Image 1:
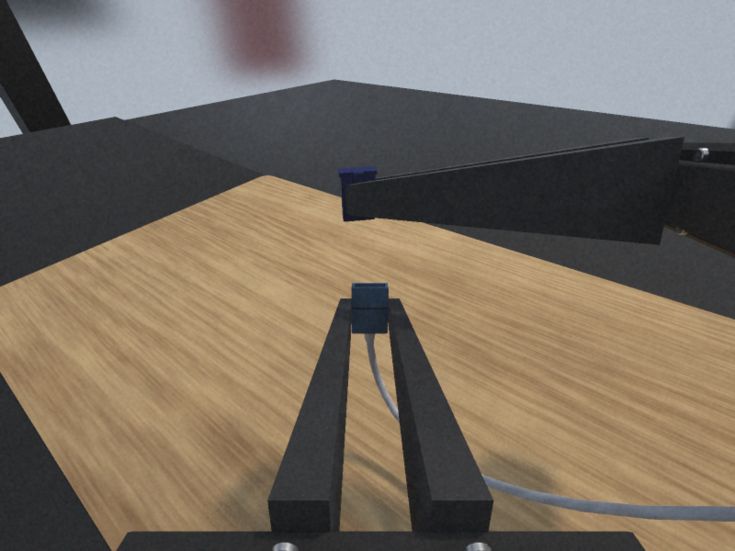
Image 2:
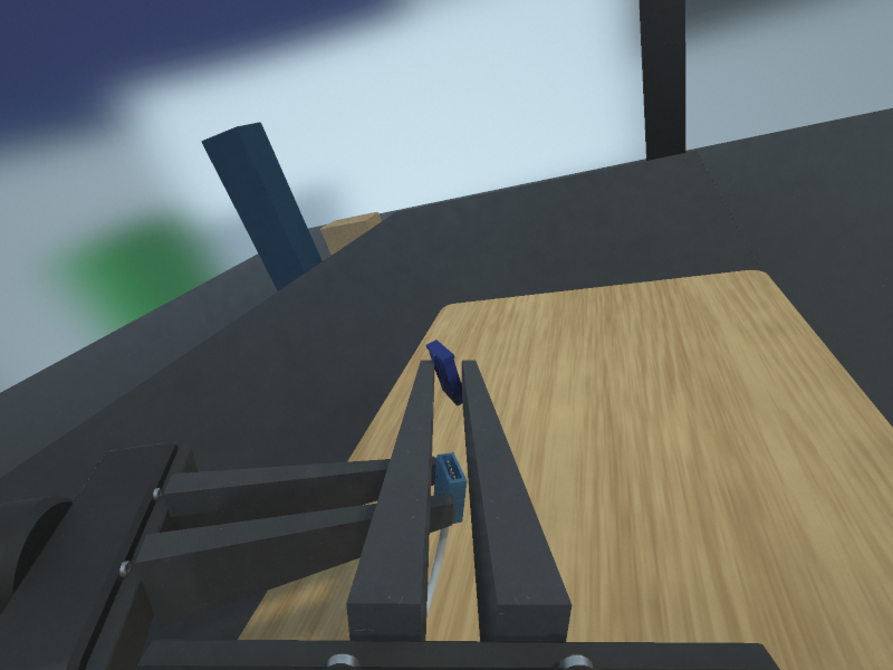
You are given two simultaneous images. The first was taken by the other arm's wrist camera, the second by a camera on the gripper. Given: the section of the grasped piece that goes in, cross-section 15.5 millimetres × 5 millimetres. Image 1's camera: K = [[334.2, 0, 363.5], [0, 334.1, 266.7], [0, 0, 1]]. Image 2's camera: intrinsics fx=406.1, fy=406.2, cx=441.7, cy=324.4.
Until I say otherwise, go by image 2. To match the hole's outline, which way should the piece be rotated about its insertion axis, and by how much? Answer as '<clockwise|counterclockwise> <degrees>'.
clockwise 8
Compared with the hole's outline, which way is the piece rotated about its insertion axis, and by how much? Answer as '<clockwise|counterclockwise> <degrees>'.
counterclockwise 8
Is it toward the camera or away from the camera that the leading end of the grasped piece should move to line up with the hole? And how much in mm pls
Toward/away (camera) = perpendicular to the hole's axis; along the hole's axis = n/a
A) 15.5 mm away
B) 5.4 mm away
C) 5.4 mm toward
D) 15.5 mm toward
C
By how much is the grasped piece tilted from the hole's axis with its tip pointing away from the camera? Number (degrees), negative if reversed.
7
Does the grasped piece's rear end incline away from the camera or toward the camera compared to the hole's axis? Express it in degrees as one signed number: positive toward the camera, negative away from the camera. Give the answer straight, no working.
7
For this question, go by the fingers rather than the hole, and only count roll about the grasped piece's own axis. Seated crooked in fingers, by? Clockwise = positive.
-26°
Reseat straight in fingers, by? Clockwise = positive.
+26°
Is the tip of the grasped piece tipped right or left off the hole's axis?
right
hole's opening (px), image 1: (369, 285)
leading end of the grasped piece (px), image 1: (358, 218)
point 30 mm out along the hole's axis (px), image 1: (370, 228)
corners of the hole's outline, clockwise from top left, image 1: (354, 283), (384, 283), (385, 287), (354, 287)
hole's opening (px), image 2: (451, 466)
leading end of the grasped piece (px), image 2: (454, 395)
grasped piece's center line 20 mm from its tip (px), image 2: (442, 358)
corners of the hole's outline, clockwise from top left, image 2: (441, 456), (451, 454), (462, 477), (451, 479)
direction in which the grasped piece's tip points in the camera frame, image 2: [0.27, 0.85, 0.45]
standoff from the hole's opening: 34.9 mm
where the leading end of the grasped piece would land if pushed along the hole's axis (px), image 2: (448, 458)
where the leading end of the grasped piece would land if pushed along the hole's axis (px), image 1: (358, 285)
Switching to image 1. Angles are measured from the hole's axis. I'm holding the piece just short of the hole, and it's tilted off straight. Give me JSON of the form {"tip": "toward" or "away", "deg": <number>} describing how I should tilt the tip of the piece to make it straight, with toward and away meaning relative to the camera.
{"tip": "toward", "deg": 20}
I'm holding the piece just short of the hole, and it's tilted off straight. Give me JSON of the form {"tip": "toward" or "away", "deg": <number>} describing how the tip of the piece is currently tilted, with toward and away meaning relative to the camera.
{"tip": "away", "deg": 20}
